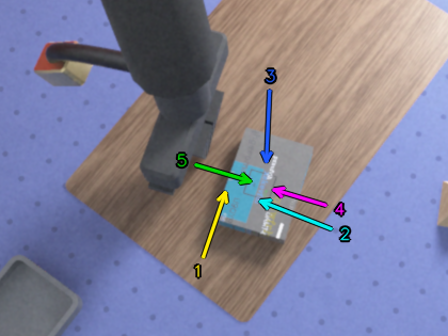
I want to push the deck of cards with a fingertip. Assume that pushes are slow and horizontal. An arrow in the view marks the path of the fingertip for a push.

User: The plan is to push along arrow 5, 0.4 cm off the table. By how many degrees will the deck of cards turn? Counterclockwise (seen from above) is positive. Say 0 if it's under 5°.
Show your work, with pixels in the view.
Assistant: The push goes from [195, 165] to [249, 181].
In the view, it goes mostly right.
The center of mass is at [264, 185].
The push's line passes through the center of mass.
Pushing right, through the center of mass, slides it with almost no turn.
Answer: 0
